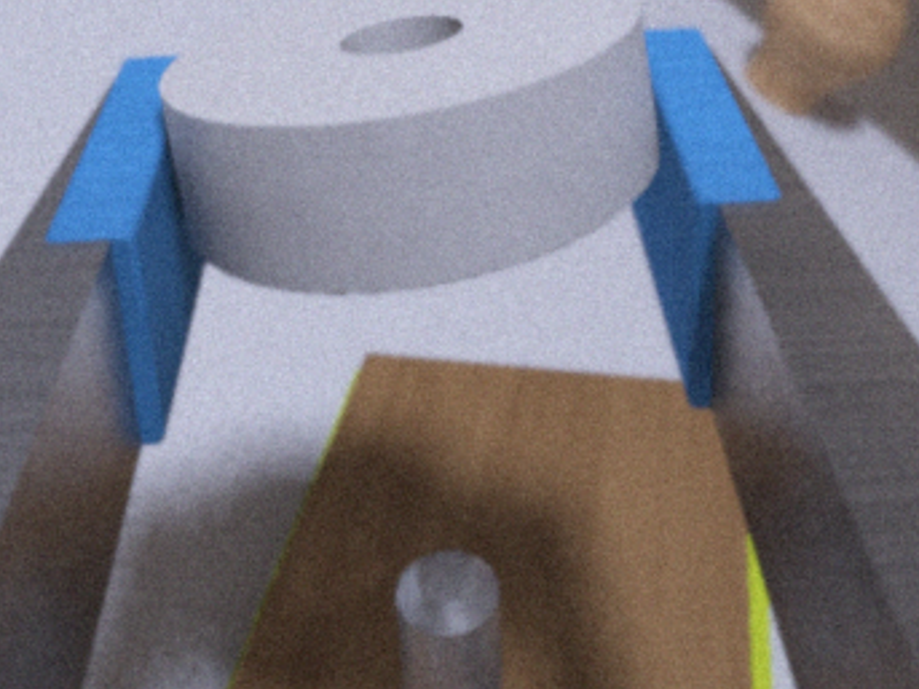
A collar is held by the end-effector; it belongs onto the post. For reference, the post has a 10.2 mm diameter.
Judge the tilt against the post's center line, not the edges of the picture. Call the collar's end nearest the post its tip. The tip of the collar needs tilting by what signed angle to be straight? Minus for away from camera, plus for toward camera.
-8°
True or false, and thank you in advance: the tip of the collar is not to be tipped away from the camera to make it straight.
False
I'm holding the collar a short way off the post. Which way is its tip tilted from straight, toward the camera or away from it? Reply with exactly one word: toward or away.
toward
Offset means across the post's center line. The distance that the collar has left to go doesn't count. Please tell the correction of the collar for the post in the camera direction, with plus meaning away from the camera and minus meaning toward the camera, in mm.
+2.7 mm
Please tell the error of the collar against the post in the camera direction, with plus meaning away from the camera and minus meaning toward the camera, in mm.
-2.7 mm
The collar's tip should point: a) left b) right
a
